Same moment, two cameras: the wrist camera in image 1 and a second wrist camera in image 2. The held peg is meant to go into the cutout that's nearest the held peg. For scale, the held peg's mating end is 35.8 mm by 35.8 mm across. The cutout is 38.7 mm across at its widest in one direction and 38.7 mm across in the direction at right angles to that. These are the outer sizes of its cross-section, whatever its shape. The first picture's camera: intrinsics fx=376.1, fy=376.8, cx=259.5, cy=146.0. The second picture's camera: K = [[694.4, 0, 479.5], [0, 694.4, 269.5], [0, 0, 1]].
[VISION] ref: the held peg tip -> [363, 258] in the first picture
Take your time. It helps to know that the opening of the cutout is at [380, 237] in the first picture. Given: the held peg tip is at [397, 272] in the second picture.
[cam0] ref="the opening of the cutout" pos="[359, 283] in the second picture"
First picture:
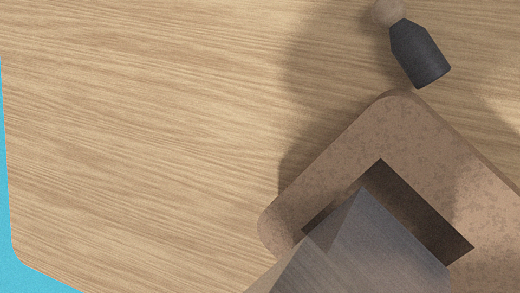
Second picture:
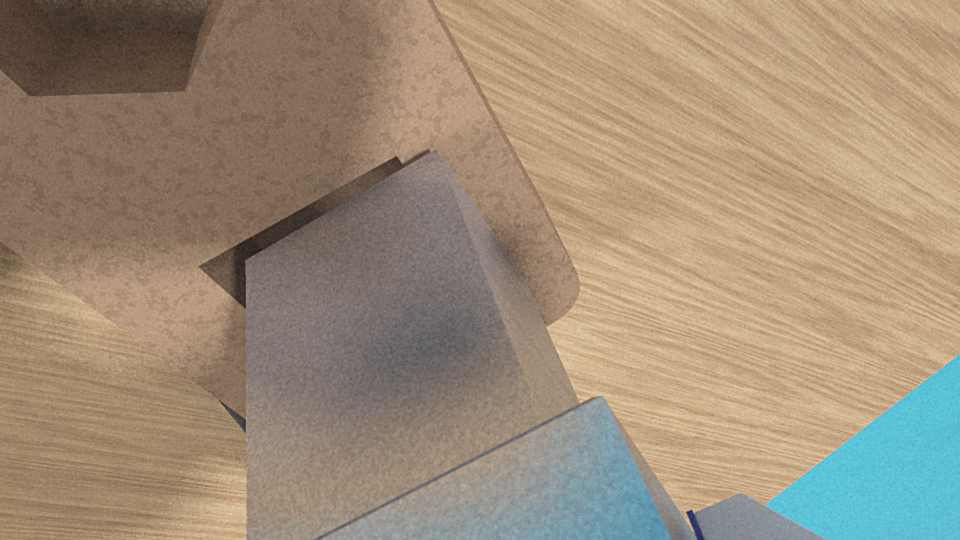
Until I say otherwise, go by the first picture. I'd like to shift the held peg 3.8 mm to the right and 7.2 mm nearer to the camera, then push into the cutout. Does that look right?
Not yet. Tilt the held peg's tail end 2° to the right, pivoting on its leading end. Then make that move, and slide it straight in.
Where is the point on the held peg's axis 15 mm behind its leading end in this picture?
[355, 283]
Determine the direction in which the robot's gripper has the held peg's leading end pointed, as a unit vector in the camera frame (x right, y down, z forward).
[0.40, -0.23, 0.89]
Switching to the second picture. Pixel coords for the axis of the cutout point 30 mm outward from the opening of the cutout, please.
[375, 415]
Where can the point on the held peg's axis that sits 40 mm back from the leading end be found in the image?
[445, 467]
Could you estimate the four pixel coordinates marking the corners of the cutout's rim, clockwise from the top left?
[197, 266], [396, 155], [497, 298], [330, 383]
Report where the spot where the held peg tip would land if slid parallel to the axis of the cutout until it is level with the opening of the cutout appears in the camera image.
[395, 260]
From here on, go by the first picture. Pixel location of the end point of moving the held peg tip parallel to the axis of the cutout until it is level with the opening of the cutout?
[364, 253]
